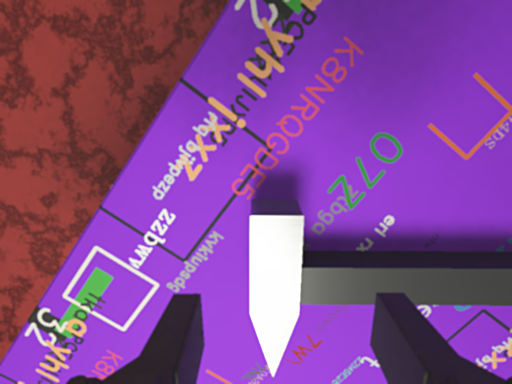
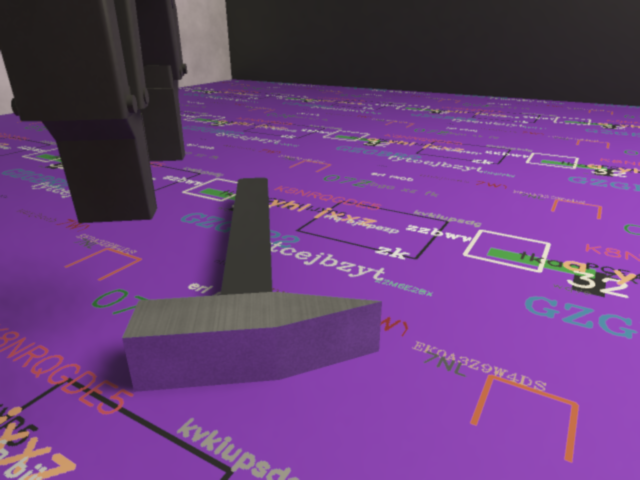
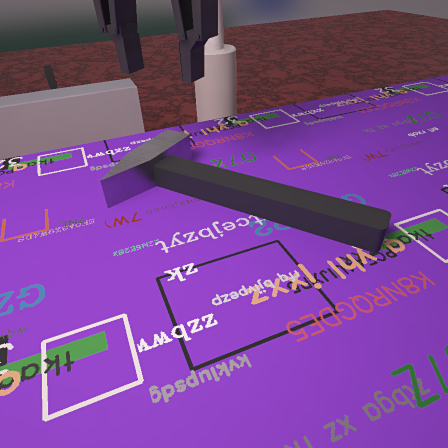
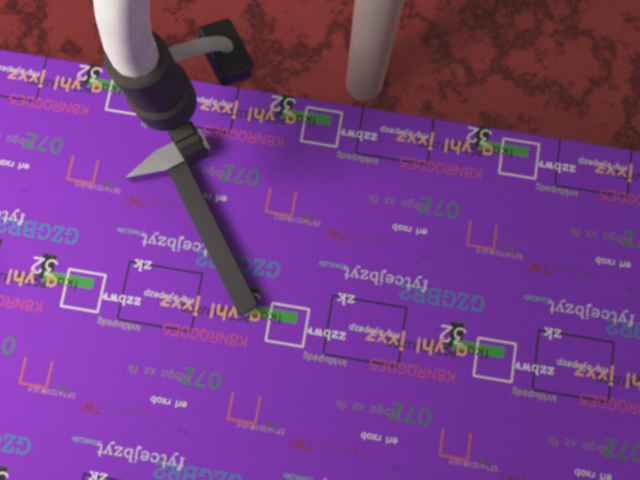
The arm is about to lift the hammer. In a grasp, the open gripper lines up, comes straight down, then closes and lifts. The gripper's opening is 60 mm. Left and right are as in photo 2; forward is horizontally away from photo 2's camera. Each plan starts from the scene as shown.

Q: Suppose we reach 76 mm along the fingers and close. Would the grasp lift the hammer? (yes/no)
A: yes

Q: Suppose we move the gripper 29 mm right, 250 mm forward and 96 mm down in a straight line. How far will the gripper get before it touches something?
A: About 195 mm
